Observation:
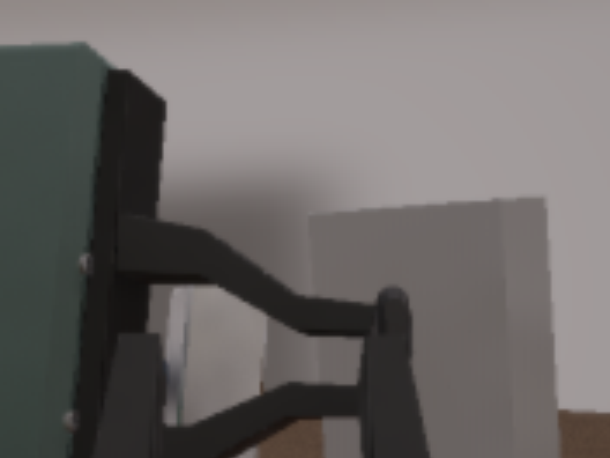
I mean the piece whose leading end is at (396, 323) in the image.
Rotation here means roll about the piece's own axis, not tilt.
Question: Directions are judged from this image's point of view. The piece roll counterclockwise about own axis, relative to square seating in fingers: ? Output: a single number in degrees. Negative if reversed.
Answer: 8

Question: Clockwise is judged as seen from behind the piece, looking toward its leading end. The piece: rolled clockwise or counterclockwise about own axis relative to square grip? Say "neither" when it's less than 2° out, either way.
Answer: Clockwise

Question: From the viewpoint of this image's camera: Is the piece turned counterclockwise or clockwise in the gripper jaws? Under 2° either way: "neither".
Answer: Counterclockwise

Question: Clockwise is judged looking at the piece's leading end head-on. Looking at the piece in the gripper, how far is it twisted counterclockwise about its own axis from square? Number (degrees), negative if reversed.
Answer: 8
